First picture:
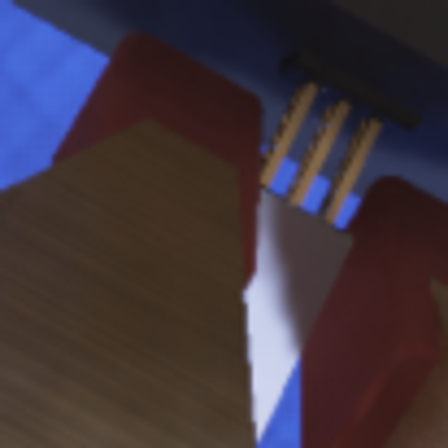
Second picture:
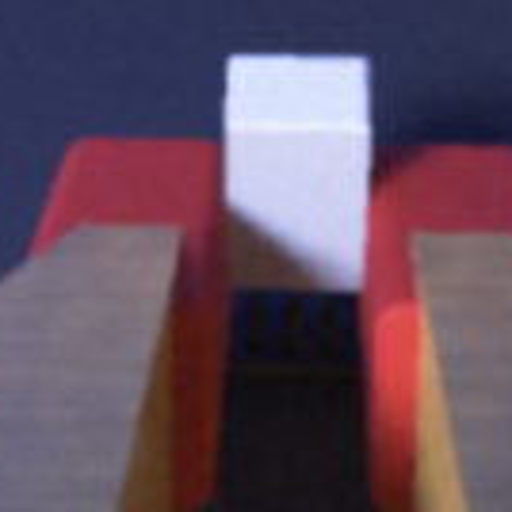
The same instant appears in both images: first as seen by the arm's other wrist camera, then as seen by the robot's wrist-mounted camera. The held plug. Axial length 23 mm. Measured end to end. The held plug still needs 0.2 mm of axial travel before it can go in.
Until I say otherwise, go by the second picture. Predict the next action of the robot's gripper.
It's lined up and straight, so push it straight in.
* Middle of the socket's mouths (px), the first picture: [342, 104]
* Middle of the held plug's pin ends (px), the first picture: [339, 104]
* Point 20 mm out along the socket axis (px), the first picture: [210, 374]
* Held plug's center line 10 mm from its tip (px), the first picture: [274, 236]
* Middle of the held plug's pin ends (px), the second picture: [294, 328]
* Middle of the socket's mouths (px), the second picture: [292, 329]
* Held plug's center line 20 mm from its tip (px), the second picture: [298, 128]
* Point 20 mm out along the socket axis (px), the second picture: [294, 129]
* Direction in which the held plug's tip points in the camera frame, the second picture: [0.01, 0.79, 0.61]
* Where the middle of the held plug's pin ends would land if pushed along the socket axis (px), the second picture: [294, 329]
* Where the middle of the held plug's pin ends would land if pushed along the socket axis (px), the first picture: [340, 102]
